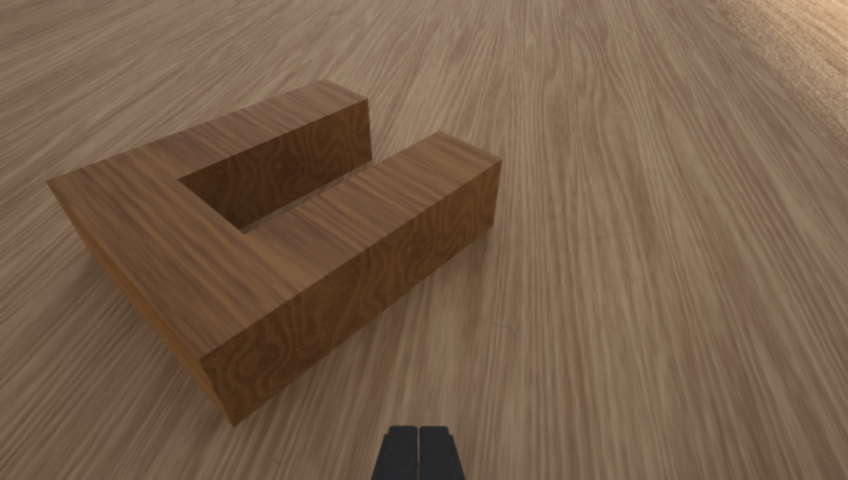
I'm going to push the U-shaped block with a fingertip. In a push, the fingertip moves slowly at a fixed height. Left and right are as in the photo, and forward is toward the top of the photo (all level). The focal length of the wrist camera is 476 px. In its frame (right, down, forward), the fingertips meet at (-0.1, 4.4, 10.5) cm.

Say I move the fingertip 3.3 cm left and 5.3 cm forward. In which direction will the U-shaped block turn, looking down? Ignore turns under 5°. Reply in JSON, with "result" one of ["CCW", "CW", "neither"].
{"result": "neither"}

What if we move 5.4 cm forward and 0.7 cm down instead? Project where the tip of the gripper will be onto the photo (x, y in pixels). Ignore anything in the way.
(419, 284)

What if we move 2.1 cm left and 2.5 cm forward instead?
(339, 347)
